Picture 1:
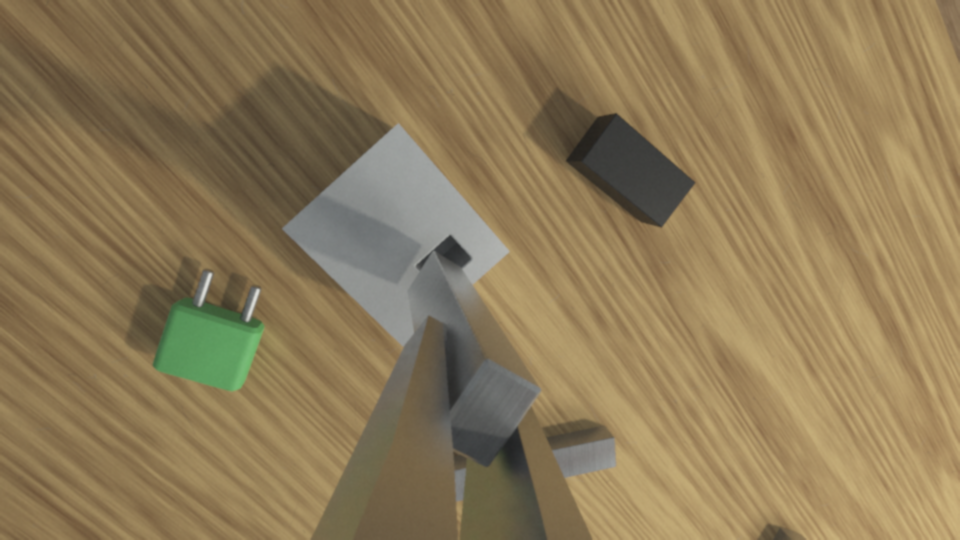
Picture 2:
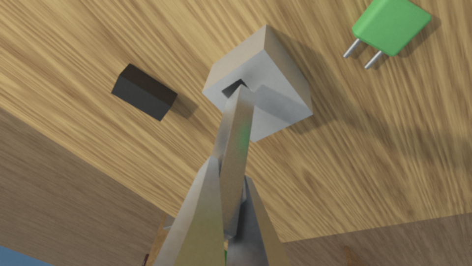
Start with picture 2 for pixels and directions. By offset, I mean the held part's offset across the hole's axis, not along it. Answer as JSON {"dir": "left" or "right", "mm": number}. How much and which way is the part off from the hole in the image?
{"dir": "right", "mm": 4}
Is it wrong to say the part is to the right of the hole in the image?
No
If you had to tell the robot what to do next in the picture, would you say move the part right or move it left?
I'd say move it left.
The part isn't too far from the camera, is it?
No, it isn't.
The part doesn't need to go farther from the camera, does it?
Yes, it does.
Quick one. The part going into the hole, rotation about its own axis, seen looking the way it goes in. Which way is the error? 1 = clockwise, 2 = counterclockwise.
2
